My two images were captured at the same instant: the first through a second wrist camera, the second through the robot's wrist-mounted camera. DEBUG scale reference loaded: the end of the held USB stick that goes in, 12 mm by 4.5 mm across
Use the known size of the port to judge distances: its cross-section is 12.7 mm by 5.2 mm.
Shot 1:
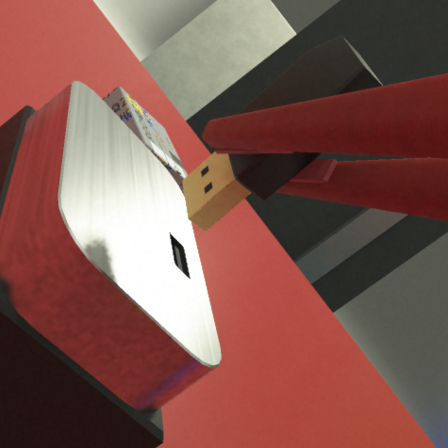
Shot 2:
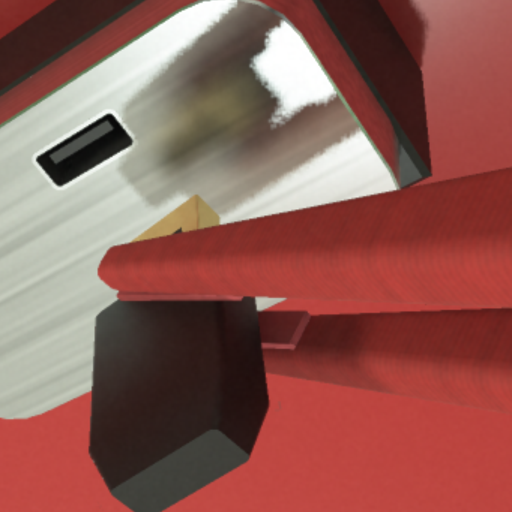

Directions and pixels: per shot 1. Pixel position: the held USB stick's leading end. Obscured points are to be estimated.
(192, 205)

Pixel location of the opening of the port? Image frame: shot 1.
(179, 255)

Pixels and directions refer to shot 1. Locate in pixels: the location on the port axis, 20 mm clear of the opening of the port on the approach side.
(258, 195)

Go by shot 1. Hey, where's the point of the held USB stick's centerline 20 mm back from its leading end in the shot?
(274, 134)

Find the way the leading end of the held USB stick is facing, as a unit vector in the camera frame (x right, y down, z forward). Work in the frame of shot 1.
[-0.72, 0.63, 0.28]

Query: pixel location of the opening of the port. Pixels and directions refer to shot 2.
(84, 150)

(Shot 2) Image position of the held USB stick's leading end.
(169, 232)

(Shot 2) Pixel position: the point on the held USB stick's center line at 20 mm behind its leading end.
(174, 339)

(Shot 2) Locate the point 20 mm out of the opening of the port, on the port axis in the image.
(48, 235)

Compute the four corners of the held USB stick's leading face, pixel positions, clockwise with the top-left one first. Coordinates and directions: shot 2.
(120, 247), (196, 192), (220, 216), (145, 269)

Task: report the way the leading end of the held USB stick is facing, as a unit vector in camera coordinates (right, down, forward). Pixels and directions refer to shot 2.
[0.01, -0.62, 0.78]

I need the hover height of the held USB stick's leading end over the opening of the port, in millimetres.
10.8

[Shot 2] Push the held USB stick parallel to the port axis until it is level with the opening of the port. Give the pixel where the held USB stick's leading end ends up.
(181, 186)

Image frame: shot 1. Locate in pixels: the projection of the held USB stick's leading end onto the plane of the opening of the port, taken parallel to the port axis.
(146, 240)

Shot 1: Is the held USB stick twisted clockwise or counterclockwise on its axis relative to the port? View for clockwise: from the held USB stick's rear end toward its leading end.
Counterclockwise

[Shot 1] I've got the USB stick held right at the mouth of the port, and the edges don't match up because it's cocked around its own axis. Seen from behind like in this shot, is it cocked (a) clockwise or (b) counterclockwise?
b

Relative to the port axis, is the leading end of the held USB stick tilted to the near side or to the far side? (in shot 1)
Far side

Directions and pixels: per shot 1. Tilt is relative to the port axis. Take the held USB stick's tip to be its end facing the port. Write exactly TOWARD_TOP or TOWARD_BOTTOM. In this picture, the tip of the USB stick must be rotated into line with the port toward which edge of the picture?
TOWARD_TOP

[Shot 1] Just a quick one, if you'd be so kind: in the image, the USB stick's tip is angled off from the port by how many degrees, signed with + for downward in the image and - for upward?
+3°

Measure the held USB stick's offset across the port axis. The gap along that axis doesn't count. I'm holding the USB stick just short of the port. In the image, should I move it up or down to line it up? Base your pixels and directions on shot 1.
down

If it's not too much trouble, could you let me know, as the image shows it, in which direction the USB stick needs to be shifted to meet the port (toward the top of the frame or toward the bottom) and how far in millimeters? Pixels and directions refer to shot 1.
Toward the bottom of the frame, 5.9 mm

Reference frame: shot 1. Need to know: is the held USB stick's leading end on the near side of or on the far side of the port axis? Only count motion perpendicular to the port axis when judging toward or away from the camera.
Near side

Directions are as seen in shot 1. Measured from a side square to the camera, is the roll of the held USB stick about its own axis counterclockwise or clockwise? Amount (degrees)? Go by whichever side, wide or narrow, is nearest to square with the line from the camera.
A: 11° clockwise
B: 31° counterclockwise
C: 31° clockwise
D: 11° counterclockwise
B
